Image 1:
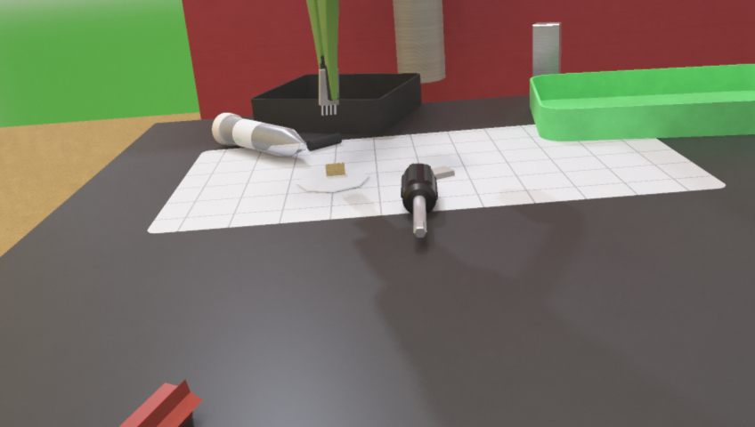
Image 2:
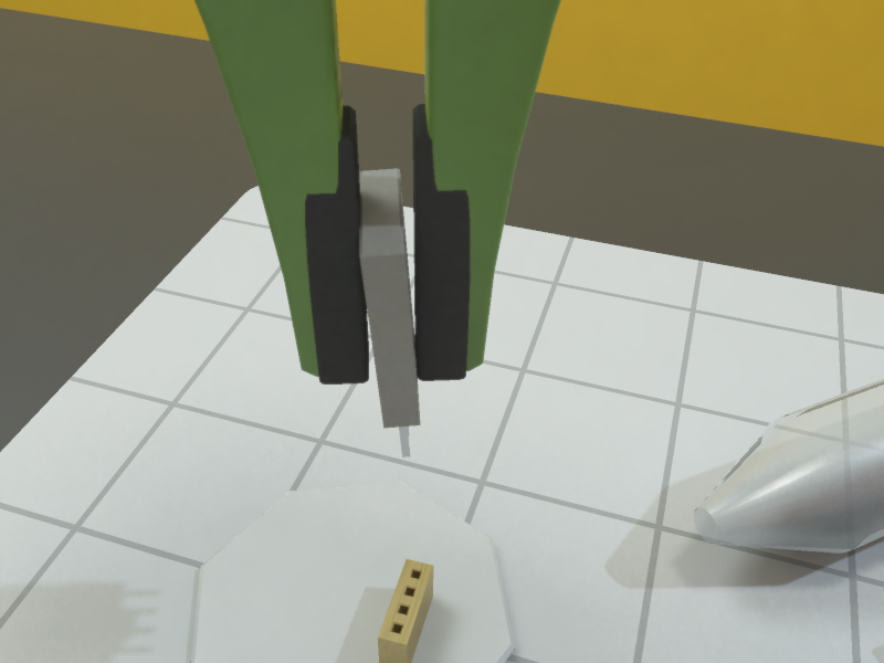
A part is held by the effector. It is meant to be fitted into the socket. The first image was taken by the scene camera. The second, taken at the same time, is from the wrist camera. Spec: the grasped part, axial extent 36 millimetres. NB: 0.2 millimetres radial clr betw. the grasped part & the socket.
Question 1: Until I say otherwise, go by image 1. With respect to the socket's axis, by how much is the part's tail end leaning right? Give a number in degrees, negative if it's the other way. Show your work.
Leading end at [328, 114]
10 mm back along its center line: [328, 102]
If it were straight, that would be at [327, 102]
The difference has a component of 1.2 px right
At about 1.28 px/mm, that's 1.2 / 1.28 = 0.9 mm
Its tail end leans asin(0.9 / 10) = 5° that way, so its leading end points left
Answer: +5
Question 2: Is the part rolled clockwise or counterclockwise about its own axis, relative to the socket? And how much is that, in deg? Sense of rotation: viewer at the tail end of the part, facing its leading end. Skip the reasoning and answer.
19° counterclockwise
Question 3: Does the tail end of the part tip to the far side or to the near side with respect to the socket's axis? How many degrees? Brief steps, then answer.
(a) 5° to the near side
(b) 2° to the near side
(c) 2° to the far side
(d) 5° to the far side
If it were straight, the part would be seen about 77° from end-on
It's seen about 75° from end-on
Its tail end leans 77 - 75 = 2° to the near side, so its leading end points to the far side
Answer: b
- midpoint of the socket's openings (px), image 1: [334, 164]
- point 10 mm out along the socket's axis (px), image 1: [333, 152]
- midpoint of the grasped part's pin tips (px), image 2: [404, 422]
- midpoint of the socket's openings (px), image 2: [406, 600]
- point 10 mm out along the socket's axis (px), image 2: [405, 563]
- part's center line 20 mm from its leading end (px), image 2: [392, 315]
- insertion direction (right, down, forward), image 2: [-0.01, 0.76, 0.64]
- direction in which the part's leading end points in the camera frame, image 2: [0.04, 0.71, 0.70]
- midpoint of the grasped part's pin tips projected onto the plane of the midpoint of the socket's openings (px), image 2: [407, 595]
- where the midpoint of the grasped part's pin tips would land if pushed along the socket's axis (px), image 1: [333, 164]
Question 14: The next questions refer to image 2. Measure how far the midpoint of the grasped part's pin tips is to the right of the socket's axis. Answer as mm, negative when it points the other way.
+0.2
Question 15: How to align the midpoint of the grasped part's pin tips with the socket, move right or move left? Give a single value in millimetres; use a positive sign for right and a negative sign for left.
-0.2
